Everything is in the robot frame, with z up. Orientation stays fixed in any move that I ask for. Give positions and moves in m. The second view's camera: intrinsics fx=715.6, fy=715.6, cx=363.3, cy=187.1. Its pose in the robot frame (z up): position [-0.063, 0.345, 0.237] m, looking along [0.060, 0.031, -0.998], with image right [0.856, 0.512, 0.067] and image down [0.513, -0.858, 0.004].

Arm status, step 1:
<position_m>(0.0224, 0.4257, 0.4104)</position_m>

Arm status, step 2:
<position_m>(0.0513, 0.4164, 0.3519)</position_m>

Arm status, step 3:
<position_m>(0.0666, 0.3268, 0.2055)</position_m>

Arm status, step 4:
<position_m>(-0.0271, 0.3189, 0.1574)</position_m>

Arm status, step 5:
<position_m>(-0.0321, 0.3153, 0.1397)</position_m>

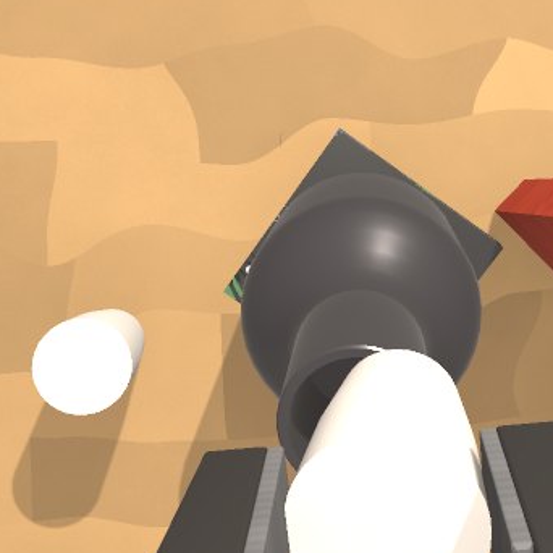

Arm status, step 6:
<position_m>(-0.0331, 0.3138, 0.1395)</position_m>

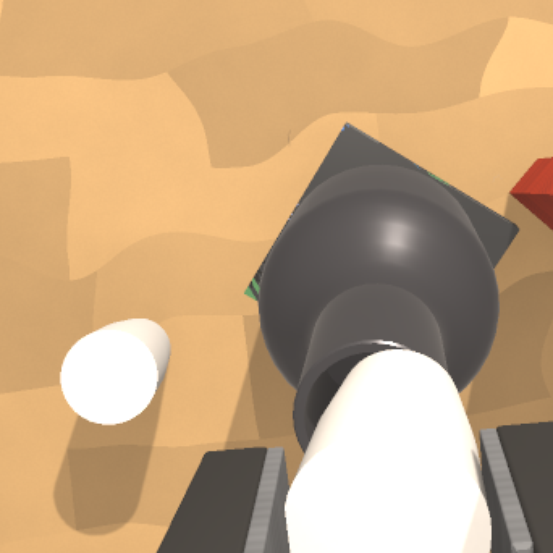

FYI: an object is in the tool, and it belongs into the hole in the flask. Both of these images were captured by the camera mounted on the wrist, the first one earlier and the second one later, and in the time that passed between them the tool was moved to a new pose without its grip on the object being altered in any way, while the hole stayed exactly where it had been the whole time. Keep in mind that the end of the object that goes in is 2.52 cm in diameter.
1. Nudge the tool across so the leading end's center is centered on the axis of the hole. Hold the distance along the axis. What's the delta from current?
(-0.0013, -0.0065, -0.0013)
